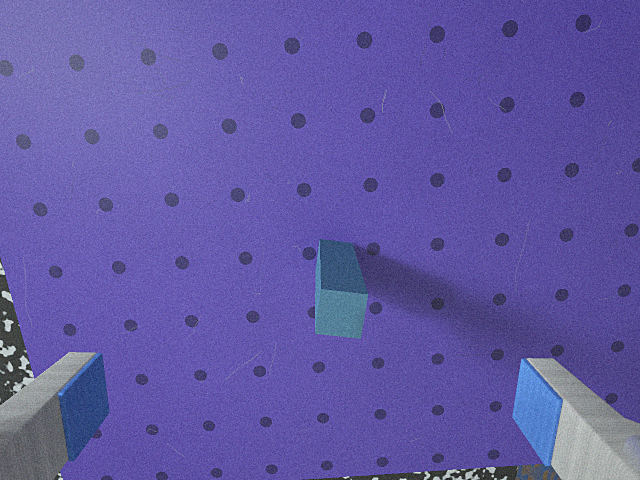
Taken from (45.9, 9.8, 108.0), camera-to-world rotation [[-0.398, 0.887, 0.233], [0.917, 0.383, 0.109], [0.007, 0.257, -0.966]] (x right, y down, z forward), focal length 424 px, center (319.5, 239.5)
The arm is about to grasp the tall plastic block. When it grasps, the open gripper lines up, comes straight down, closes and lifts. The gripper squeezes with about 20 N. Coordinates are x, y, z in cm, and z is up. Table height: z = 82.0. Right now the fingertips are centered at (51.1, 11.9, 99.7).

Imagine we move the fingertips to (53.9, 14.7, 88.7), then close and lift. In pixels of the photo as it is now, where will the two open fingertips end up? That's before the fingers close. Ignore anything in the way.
(252, 319) and (435, 322)

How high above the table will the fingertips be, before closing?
6.7 cm

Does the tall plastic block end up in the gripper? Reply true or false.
true
